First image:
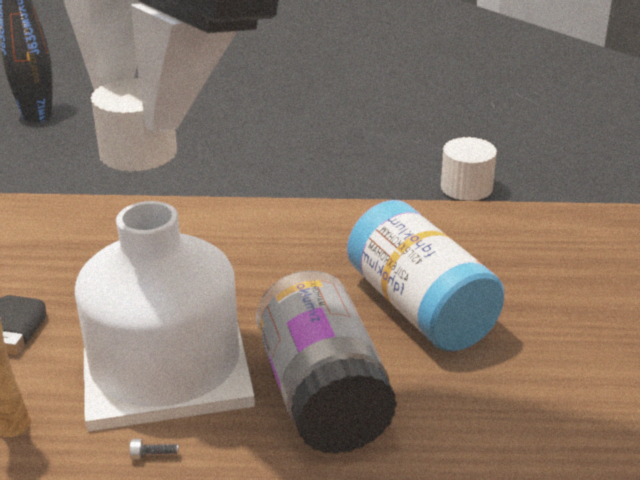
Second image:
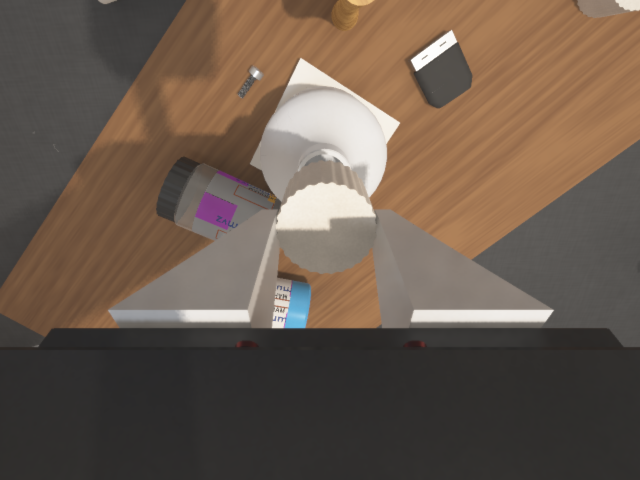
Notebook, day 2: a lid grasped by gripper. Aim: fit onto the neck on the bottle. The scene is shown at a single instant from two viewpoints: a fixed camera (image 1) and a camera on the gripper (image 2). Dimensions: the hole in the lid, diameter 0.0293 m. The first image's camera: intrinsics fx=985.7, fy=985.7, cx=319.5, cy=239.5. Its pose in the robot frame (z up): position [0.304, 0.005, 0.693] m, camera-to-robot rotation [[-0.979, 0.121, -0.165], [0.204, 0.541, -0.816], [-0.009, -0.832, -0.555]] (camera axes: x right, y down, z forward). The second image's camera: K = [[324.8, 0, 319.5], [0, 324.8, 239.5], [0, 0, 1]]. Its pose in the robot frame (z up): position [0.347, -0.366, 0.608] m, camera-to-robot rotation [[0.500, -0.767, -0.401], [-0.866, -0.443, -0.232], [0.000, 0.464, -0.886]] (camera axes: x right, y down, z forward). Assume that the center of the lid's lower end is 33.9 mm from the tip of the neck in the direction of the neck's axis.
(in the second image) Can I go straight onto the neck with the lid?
Yes. It's lined up and straight, so slide it straight on.
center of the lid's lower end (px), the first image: [138, 152]
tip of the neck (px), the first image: [147, 216]
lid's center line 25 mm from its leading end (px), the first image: [132, 101]
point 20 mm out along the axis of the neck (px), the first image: [142, 179]
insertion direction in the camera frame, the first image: [0.01, 0.83, 0.55]
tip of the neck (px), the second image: [324, 177]
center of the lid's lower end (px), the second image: [325, 201]
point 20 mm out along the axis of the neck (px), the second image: [324, 190]
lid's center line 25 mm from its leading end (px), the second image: [326, 227]
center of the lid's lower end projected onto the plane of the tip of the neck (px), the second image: [324, 177]
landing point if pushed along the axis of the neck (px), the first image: [146, 216]
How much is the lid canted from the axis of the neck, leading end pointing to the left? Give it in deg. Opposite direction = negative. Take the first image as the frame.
0
